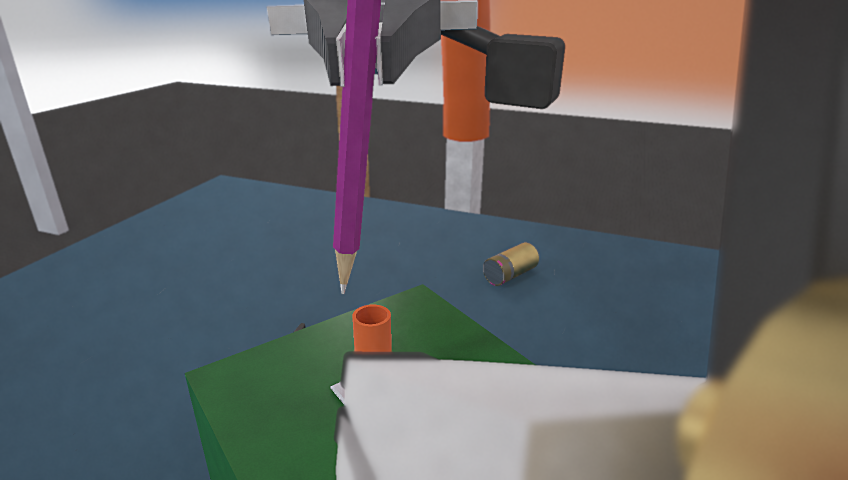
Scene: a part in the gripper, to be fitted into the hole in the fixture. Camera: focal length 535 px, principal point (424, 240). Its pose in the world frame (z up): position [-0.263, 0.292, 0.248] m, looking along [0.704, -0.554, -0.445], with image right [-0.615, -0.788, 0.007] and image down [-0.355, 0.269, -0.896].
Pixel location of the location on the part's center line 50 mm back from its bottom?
(350, 188)

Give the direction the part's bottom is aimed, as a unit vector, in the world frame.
[0.12, 0.07, -0.99]

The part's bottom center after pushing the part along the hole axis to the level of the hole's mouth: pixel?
(343, 307)

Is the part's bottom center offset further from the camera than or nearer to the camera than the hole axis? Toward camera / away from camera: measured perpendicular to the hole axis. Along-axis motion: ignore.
further

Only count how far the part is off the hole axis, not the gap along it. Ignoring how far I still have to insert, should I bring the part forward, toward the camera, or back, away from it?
I should bring it forward.

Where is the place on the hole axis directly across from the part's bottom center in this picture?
(371, 301)

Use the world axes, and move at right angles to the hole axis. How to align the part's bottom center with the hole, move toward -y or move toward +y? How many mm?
-y, 6.3 mm

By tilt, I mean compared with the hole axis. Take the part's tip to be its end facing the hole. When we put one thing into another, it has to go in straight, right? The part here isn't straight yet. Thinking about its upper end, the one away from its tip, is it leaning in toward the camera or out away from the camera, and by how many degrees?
In toward the camera, 4 degrees.

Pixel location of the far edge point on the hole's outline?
(370, 306)

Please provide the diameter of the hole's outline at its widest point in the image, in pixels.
31 px

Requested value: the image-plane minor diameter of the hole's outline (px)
18 px

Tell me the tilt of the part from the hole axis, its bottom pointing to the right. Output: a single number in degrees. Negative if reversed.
-7

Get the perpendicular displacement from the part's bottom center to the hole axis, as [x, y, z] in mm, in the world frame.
[-12.6, -6.3, 0.0]

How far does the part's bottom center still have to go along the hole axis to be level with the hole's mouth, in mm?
7.1 mm

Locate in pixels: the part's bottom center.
(342, 293)

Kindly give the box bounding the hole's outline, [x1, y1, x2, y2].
[355, 306, 387, 324]

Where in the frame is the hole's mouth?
(371, 315)

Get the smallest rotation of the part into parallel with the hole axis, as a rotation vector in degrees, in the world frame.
[-4, 7, 0]

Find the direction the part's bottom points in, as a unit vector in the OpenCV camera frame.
[-0.13, 0.86, 0.49]
